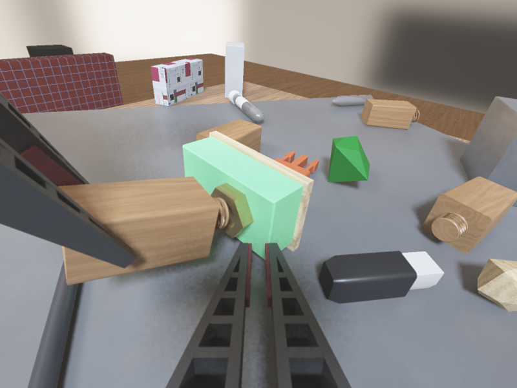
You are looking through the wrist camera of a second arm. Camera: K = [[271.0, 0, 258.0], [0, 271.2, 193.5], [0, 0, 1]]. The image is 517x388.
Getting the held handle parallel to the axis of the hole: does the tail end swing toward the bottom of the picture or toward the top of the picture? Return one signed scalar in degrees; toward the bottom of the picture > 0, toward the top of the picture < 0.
17
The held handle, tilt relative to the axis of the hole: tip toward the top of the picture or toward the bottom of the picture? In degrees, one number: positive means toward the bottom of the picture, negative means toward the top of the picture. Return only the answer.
17
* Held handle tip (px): (221, 212)
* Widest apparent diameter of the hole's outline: 32 px
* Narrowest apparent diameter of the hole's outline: 16 px
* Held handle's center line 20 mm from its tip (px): (183, 217)
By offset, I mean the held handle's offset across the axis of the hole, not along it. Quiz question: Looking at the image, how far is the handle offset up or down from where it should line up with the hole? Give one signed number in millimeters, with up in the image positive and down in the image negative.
+1.0 mm
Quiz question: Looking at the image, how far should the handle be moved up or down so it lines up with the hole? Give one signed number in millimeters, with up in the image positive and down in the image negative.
-1.0 mm
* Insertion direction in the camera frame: [0.69, -0.37, 0.62]
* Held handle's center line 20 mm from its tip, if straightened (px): (187, 230)
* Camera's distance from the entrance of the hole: 14.1 cm
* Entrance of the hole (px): (224, 213)
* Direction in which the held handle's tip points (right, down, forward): [0.79, -0.08, 0.61]
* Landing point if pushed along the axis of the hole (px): (224, 210)
